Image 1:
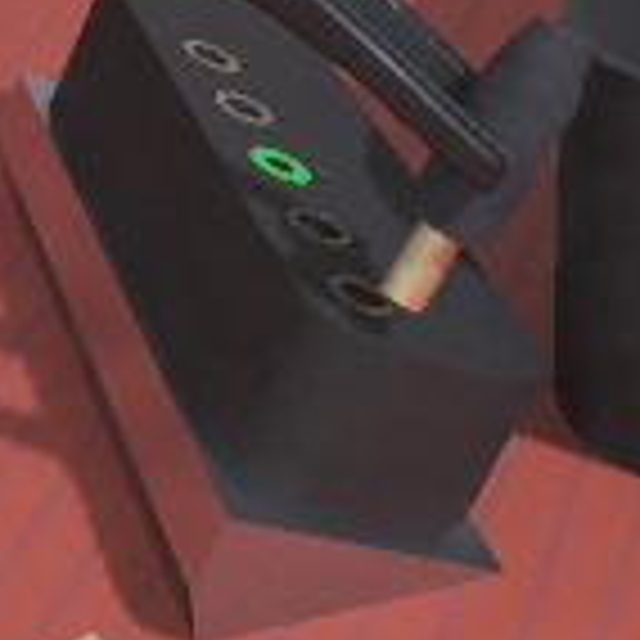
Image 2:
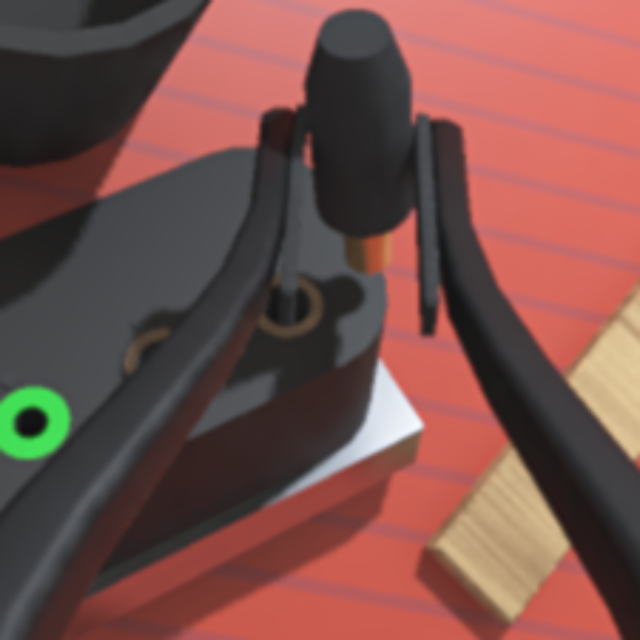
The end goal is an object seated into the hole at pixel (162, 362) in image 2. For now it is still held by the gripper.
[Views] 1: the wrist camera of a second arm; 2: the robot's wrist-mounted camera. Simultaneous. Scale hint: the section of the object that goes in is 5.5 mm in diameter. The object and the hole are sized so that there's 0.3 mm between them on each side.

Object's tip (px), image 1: (397, 304)
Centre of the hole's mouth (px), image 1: (319, 227)
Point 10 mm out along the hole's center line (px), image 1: (352, 158)
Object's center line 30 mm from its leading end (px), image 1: (534, 81)
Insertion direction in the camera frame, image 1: [-0.39, 0.86, 0.32]
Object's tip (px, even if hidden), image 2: (368, 259)
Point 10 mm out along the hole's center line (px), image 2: (159, 317)
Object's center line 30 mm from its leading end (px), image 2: (357, 79)
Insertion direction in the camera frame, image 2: [-0.03, 0.64, 0.77]
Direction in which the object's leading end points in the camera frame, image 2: [0.08, 0.70, 0.71]
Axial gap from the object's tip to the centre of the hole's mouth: 4.7 mm
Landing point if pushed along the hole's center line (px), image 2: (365, 281)
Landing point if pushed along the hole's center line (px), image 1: (380, 338)
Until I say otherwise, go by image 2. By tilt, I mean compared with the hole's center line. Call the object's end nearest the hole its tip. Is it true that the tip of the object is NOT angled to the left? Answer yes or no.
yes
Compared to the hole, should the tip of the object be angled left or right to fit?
Left.
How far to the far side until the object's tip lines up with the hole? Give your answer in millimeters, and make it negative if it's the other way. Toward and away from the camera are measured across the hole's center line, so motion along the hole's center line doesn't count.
-12.0
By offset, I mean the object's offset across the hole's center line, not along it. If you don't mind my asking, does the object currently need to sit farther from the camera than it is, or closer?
closer
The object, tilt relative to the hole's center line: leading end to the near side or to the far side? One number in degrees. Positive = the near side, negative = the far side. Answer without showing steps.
5
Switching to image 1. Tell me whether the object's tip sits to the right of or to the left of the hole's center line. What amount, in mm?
Right, 12.4 mm
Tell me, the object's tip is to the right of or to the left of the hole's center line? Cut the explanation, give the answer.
Right
